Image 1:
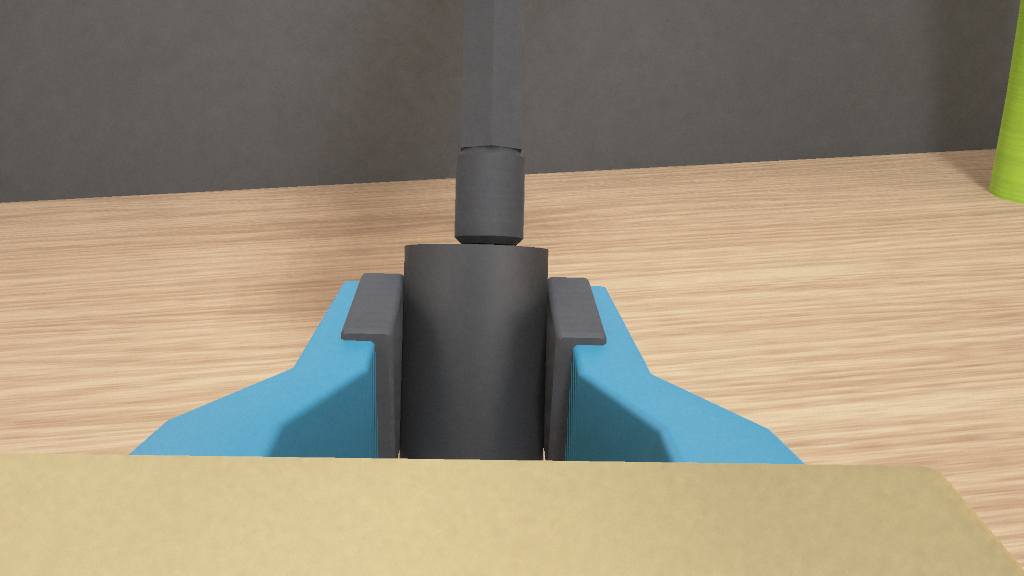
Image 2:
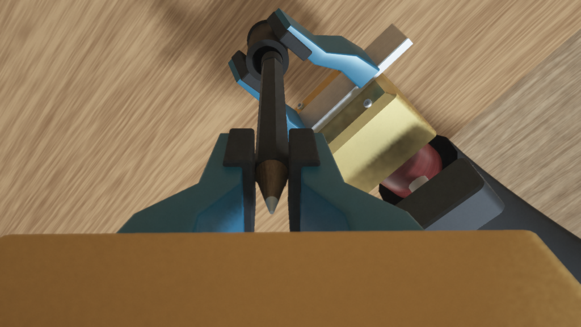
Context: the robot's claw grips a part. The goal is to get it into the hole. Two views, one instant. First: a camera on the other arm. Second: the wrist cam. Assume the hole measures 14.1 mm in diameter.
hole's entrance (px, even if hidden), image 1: (476, 248)
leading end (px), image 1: (488, 244)
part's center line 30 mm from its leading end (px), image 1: (493, 34)
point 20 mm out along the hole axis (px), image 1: (480, 109)
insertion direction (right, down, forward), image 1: [-0.02, 1.00, -0.01]
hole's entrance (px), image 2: (267, 61)
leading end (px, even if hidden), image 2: (271, 60)
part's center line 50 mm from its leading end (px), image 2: (271, 93)
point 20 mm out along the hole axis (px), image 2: (267, 72)
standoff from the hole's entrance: 0.4 mm
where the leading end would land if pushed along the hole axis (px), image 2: (271, 60)
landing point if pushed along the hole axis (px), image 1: (488, 248)

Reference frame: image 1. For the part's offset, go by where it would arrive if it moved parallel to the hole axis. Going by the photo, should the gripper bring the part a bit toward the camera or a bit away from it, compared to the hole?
A bit away from the camera, 1.3 mm.

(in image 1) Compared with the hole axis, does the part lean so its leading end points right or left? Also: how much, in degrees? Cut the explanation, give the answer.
0°
